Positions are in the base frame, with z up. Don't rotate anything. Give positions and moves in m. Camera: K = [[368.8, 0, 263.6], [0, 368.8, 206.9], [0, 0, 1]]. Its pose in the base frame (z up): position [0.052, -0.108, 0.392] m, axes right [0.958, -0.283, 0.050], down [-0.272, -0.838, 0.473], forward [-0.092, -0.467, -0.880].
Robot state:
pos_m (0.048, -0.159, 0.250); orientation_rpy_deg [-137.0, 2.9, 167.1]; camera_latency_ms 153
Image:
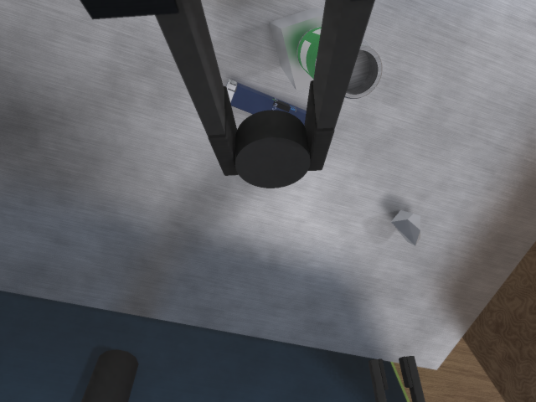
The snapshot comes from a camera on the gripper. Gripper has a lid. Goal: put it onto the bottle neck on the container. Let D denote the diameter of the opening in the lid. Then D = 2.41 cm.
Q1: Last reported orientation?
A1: [-137.0, 2.9, 167.1]
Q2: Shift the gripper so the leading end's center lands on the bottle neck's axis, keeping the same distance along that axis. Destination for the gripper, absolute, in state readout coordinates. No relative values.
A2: (0.092, -0.153, 0.250)
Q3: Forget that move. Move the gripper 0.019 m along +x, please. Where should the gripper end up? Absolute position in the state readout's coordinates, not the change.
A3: (0.067, -0.159, 0.250)
